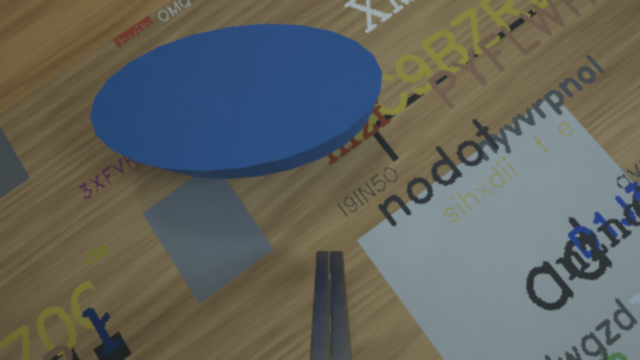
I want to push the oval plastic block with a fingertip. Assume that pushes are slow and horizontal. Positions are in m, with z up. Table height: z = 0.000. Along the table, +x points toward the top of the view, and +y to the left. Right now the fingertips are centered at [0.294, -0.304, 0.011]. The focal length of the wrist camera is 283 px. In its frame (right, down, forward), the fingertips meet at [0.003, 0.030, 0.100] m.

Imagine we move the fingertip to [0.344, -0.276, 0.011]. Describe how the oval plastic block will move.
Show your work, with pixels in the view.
The push goes from [329, 263] to [255, 127].
In the view, it goes mostly up.
The center of mass is at [244, 106].
The push's line passes through the center of mass.
Pushing up, through the center of mass, slides it with almost no turn.
Answer: It slides along with almost no turn.

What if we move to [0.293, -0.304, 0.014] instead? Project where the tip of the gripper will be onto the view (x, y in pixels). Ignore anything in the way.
[329, 266]
